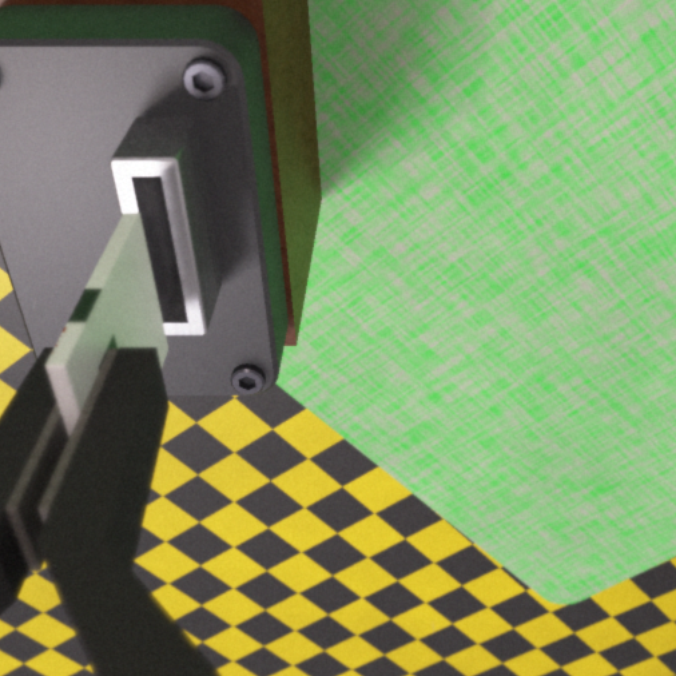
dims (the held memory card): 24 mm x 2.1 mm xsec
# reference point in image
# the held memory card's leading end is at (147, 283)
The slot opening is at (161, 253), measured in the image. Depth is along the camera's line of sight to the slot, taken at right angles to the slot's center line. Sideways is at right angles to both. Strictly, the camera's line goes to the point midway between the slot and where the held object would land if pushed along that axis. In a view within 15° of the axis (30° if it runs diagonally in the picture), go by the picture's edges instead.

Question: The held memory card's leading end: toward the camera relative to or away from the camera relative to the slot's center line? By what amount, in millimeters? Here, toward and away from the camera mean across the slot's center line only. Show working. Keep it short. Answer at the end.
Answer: Leading end at (147, 283), slot at (161, 253)
Gap along the axis ≈ 6.5 mm
Pushed straight in, it lands at (158, 258)
Its miss has a component of 5.1 px away from the camera
Scale that way ≈ 5.39 px/mm
Offset = 5.1 / 5.39 = 0.9 mm
Answer: Away, 0.9 mm

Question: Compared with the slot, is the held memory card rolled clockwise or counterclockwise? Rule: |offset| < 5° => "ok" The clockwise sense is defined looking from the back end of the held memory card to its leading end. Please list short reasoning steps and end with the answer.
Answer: Across its leading end, its midline runs from (140, 283) to (155, 283)
Matched to the slot, that would run from (140, 283) to (155, 283)
So it's rolled about 0°
Answer: ok

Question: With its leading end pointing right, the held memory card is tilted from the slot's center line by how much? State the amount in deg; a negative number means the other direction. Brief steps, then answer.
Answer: Leading end at (147, 283)
10 mm back along its center line: (129, 326)
If it were straight, that would be at (129, 326)
The difference has a component of 0.3 px right
At about 7.73 px/mm, that's 0.3 / 7.73 = 0.0 mm
Its back end leans asin(0.0 / 10) = 0° that way
Answer: 0

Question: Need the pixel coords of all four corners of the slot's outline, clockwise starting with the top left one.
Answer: (130, 175), (160, 175), (188, 323), (161, 323)

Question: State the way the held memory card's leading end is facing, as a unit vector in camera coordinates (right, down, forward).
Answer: [0.00, -0.59, 0.81]
